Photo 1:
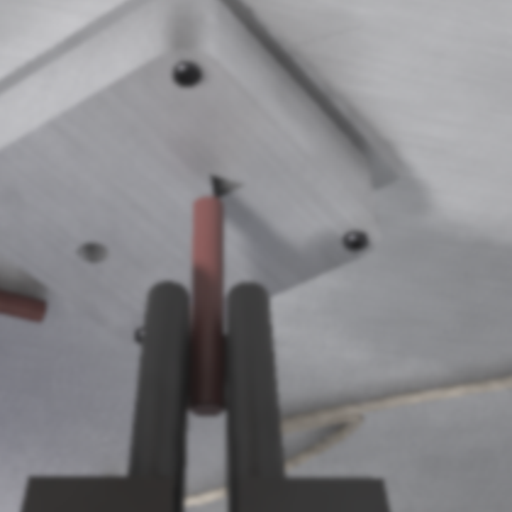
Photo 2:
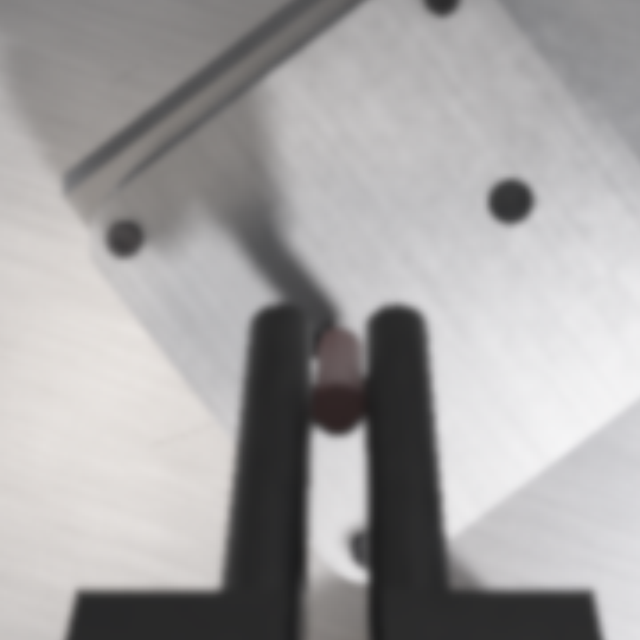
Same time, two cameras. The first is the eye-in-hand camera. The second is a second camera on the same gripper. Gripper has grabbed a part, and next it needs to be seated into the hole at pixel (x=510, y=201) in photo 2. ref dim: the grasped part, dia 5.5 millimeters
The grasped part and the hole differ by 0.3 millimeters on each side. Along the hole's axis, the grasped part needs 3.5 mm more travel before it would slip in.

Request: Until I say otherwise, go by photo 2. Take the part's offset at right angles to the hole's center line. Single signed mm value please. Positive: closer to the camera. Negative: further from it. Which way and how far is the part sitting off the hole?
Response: -13.4

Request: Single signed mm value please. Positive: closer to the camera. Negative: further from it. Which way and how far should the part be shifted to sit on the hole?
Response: 13.4

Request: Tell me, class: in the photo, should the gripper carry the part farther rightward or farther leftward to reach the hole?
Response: It should carry it farther rightward.

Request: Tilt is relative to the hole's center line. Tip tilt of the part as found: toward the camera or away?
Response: As found, the tip is tilted 9° away from the camera.

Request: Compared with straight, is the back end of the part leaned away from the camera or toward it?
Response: Toward the camera
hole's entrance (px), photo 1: (93,252)
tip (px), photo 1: (208,203)
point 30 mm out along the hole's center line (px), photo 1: (75,396)
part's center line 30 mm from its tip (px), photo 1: (207,369)
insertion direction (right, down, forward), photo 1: [0.00, -0.63, 0.77]
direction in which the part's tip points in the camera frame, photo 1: [0.00, -0.75, 0.66]
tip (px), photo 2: (340,349)
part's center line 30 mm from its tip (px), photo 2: (338,397)
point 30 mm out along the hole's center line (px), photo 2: (543,264)
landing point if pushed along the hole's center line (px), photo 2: (340,340)
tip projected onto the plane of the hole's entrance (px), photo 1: (208,188)

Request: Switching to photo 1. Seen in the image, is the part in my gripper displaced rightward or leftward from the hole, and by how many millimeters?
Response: Rightward, 20.3 mm

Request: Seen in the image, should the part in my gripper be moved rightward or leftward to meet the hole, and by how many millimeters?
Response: Leftward, 20.3 mm
